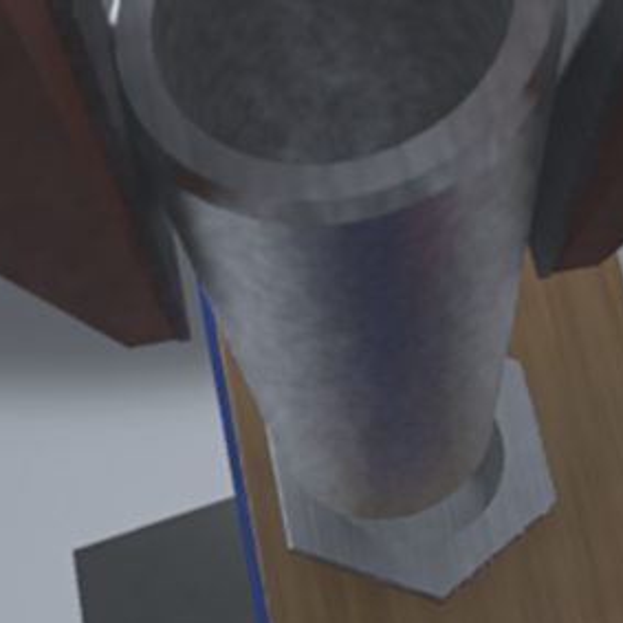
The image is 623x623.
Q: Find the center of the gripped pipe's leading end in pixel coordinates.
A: x=383, y=414

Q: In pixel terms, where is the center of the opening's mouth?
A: x=409, y=451

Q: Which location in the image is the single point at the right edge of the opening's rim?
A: x=503, y=470

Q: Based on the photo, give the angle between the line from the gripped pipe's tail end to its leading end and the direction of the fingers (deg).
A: 6

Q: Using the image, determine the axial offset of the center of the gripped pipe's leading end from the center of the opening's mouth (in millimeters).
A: 16.2

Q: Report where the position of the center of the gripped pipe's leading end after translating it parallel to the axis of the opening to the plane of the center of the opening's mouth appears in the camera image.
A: x=374, y=467

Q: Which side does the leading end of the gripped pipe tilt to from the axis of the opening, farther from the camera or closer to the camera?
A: farther

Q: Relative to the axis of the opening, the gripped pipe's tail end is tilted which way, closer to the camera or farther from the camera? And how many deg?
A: 4° closer

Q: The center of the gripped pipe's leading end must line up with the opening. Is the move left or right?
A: right

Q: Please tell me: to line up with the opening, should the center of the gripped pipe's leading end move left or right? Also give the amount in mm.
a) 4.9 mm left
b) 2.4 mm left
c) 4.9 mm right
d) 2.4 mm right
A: c

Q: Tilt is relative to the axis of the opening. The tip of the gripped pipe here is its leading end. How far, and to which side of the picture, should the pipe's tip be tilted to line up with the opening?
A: 8° to the left

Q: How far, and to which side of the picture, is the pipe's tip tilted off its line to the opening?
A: 8° to the right

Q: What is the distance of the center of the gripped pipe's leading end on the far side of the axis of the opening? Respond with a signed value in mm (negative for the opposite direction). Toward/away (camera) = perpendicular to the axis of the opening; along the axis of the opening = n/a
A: -3.9
